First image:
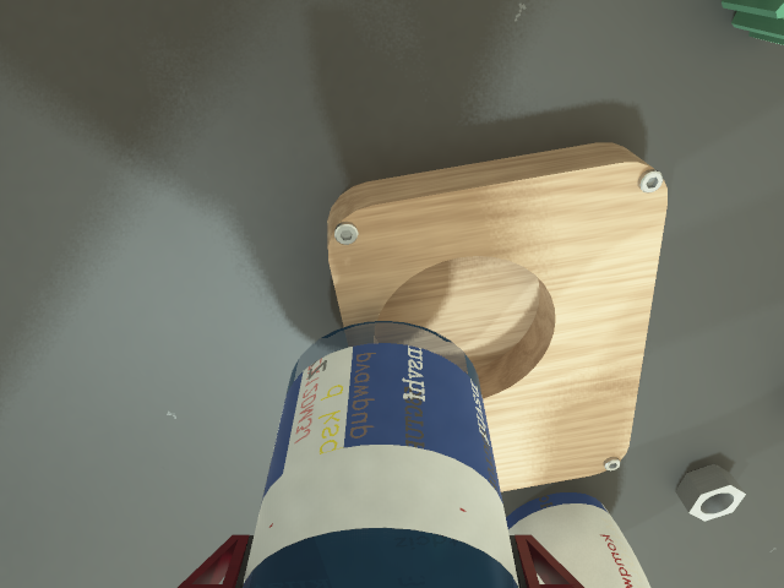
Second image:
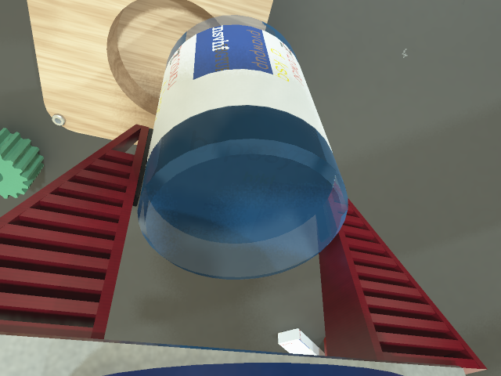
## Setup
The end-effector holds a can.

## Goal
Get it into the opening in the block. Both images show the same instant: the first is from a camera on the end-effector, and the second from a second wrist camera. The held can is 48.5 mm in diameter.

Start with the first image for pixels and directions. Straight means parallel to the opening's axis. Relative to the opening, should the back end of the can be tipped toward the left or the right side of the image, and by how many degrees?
Toward the right side, 6 degrees
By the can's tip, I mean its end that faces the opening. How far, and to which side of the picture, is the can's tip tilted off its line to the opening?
6° to the right
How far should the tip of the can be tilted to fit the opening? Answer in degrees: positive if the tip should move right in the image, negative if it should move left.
-6°
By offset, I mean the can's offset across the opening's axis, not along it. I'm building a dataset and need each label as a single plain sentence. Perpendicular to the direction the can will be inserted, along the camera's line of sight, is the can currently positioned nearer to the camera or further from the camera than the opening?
It is positioned further from the camera.
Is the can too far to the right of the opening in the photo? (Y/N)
N
